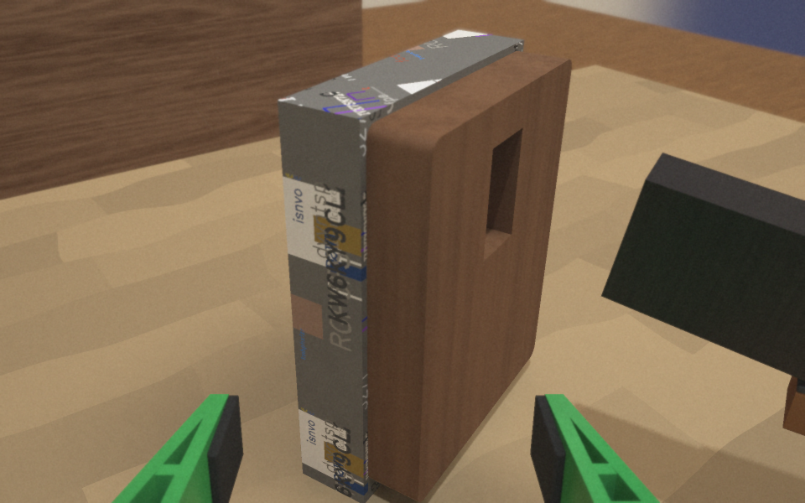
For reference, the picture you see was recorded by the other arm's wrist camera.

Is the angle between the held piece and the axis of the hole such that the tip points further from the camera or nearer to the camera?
Nearer

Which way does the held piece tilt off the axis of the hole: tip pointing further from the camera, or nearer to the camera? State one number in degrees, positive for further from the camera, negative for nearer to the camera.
-6

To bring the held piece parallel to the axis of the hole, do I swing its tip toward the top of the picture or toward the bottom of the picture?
Down

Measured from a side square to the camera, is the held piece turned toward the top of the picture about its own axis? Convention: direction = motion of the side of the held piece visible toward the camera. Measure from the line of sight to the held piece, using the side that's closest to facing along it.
No

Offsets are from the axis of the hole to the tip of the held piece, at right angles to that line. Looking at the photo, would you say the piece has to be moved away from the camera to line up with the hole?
Yes

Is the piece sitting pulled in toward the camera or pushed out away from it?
Pulled in toward the camera, 5.0 mm.
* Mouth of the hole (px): (503, 195)
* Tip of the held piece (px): (631, 225)
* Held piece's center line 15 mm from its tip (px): (715, 256)
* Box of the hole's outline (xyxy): [483, 127, 522, 261]
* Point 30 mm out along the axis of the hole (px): (651, 233)
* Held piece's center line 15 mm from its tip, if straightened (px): (718, 247)
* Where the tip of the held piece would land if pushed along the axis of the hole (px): (495, 190)
